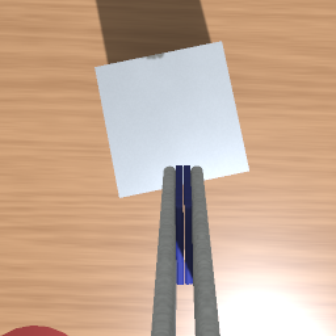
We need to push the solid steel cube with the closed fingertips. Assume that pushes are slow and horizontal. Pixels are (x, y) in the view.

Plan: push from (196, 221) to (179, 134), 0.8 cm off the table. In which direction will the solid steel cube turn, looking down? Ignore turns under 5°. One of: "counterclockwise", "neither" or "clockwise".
neither
